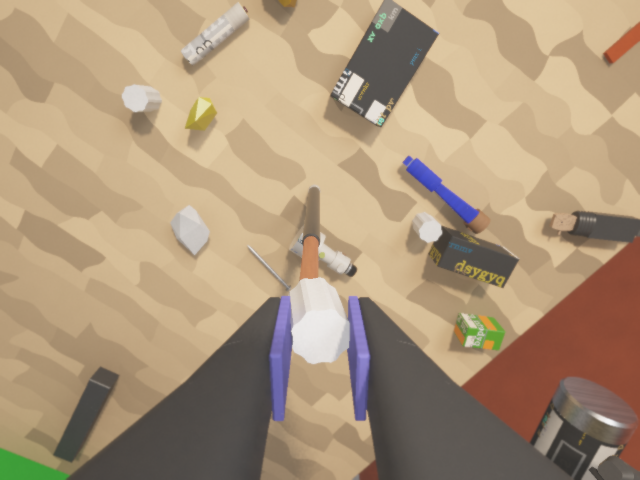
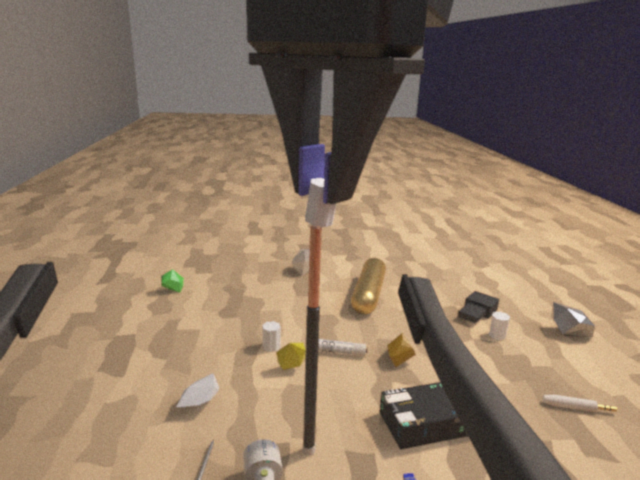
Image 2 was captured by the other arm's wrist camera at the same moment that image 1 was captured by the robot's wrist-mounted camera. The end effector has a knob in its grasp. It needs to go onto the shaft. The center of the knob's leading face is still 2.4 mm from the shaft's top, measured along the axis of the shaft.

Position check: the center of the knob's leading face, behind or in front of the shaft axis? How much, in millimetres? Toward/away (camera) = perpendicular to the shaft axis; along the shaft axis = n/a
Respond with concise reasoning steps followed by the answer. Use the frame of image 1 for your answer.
Image 1: leading end at (312, 300), shaft at (307, 296)
Image 2: leading end at (318, 221), shaft at (316, 225)
Let g be the gap along the axis, d the offset away from image 1's camera, and s the offset to the right in image 1
s ≈ 1.5 mm
In image 1 it looks 0.9 mm out along the axis: 0.47 g + 0.88 d - 0.01 s = 0.9
In image 2 it looks 1.9 mm out along the axis: 0.94 g - 0.23 d - 0.24 s = 1.9
Solving: g = 2.4 mm, d = -0.2 mm
Answer: In front, 0.2 mm
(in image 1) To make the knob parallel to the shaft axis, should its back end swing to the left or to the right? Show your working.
Leading end at (312, 300)
20 mm back along its center line: (321, 335)
If it were straight, that would be at (311, 340)
The difference has a component of 9.7 px to the right
At about 4.14 px/mm, that's 9.7 / 4.14 = 2.3 mm
Its back end leans asin(2.3 / 20) = 7° that way, so its leading end points to the left
Answer: Left
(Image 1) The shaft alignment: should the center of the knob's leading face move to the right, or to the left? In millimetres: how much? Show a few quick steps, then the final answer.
Leading end at (312, 300), shaft at (307, 296)
Gap along the axis ≈ 2.4 mm
Pushed straight on, it lands at (312, 296)
Its miss has a component of 5.1 px to the right
Scale that way ≈ 3.35 px/mm
Offset = 5.1 / 3.35 = 1.5 mm
Answer: Left, 1.5 mm
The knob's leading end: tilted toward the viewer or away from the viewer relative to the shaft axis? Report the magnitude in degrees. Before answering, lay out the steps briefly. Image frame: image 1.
Leading end at (312, 300)
20 mm back along its center line: (321, 335)
If it were straight, that would be at (311, 340)
The difference has a component of 5.2 px toward the viewer
At about 3.56 px/mm, that's 5.2 / 3.56 = 1.5 mm
Its back end leans asin(1.5 / 20) = 4° that way, so its leading end points away from the viewer
Answer: Away, 4 degrees
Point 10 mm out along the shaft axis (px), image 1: (306, 314)
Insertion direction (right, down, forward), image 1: [0.00, -0.32, 0.95]
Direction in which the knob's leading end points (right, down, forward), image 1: [-0.12, -0.25, 0.96]
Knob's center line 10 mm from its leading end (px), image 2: (321, 203)
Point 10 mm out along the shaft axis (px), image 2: (316, 206)
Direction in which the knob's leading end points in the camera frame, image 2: [-0.17, 0.91, 0.39]
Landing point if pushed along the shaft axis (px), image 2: (318, 226)
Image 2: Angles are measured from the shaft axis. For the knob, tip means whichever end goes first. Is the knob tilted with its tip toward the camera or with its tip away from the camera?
It's tilted 2° with its tip away from the camera.
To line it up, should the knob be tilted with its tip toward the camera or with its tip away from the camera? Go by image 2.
Tilt it 2° with its tip toward the camera.
